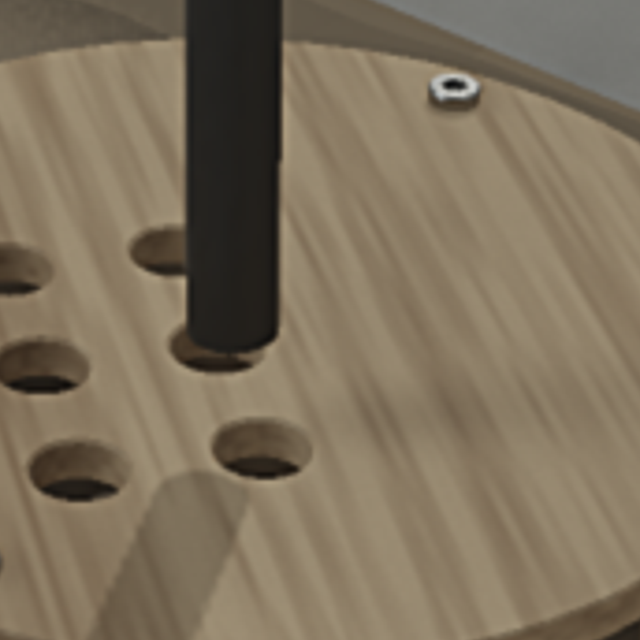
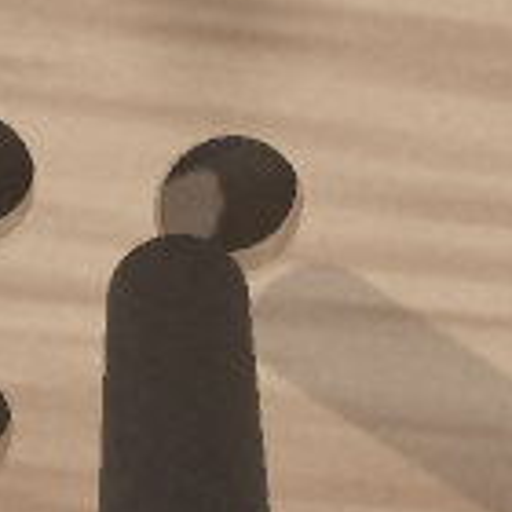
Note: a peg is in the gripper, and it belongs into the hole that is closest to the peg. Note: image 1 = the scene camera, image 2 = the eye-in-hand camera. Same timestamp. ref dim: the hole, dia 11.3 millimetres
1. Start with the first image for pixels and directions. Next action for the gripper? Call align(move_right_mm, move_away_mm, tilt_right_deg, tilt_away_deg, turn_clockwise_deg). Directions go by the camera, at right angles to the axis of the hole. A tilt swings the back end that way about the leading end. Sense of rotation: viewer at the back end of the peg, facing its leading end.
align(3.8, -3.7, 2, -2, 0)
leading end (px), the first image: x=232, y=329
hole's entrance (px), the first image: x=262, y=447
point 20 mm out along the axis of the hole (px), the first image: x=269, y=297
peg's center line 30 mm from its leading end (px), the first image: x=233, y=89
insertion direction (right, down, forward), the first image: [-0.01, 0.83, 0.56]
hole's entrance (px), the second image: x=231, y=208
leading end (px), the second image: x=177, y=301
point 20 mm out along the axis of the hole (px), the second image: x=252, y=308
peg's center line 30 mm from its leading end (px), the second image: x=183, y=496
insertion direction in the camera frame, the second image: [-0.03, -0.54, 0.84]
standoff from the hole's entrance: 13 mm
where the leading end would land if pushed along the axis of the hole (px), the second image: x=169, y=236
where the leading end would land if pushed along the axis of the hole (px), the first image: x=229, y=427

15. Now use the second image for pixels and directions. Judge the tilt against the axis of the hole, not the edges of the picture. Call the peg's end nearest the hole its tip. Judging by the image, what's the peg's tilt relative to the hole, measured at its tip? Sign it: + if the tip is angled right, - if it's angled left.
2°

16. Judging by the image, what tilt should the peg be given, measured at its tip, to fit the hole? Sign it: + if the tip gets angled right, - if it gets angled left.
-2°
